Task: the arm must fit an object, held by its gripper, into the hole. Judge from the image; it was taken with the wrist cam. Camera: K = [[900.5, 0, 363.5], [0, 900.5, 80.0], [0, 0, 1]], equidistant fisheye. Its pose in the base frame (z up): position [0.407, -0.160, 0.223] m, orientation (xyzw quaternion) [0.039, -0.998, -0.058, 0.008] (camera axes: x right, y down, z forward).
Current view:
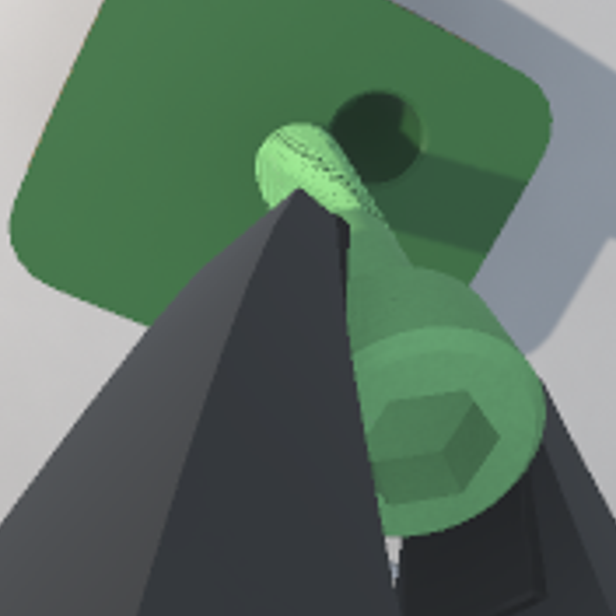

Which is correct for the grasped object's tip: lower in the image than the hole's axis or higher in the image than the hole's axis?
Lower
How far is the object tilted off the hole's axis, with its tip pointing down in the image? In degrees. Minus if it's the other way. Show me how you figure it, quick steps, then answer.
Tip at x=299, y=164
50 mm back along its center line: x=354, y=288
If it were straight, that would be at x=360, y=286
The difference has a component of 2.0 px down in the image
At about 7.05 px/mm, that's 2.0 / 7.05 = 0.3 mm
Its rear end leans asin(0.3 / 50) = 0° that way
Answer: 0
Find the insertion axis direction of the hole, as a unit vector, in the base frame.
[0.22, -0.09, -0.97]
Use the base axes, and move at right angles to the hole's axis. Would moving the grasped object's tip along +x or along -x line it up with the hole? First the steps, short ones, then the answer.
Move right ≈ 14.9 mm, along [-0.97, -0.10, -0.21]
Move down in the image ≈ -2.6 mm, along [-0.08, 0.99, -0.11]
x: 14.9 × -0.97 + -2.6 × -0.08 = -14.2 mm
Answer: -x
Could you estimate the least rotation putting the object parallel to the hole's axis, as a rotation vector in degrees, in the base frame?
[0, -1, 0]
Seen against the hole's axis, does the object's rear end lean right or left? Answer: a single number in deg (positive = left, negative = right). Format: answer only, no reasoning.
1
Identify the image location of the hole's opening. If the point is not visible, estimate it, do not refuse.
x=377, y=140
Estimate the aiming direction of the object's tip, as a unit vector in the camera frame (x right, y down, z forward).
[-0.20, -0.23, 0.95]
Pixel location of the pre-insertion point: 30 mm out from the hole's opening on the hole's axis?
x=424, y=196
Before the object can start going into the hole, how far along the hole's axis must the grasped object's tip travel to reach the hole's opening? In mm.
2.6 mm
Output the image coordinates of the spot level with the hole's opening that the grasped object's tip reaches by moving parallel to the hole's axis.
x=297, y=159
